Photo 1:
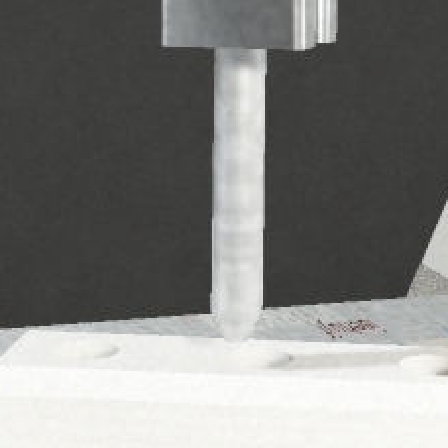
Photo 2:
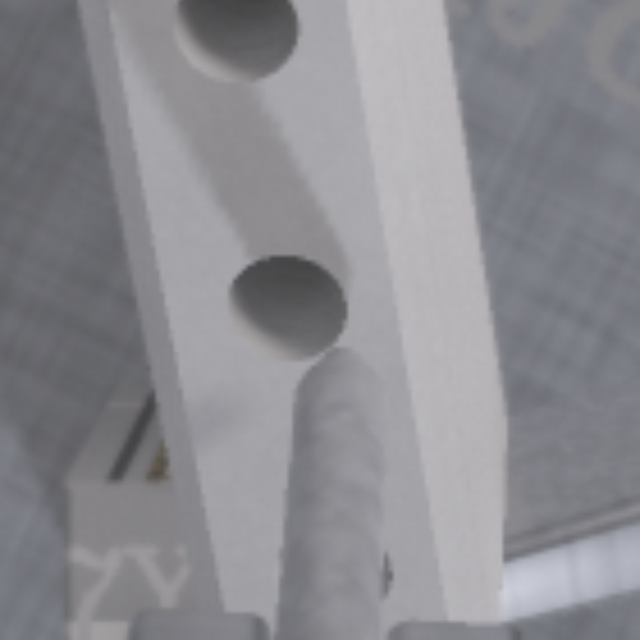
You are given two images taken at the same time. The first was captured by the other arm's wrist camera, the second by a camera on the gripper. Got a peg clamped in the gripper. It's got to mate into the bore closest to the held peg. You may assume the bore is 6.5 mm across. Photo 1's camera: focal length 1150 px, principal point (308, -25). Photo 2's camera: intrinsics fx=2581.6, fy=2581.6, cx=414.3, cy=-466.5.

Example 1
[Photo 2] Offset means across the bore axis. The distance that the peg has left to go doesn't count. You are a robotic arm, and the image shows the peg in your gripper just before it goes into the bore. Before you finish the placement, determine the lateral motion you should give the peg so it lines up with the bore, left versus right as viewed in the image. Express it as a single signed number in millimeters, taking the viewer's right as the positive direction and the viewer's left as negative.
-3 mm

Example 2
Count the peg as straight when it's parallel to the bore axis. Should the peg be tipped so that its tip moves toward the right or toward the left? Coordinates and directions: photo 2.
Its tip should move toward the right.

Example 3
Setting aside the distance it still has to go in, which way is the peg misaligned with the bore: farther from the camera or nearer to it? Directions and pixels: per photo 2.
Farther

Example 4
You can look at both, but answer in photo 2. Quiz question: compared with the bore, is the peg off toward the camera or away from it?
Away from it

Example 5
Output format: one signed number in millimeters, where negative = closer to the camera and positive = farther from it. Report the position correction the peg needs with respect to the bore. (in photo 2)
-1
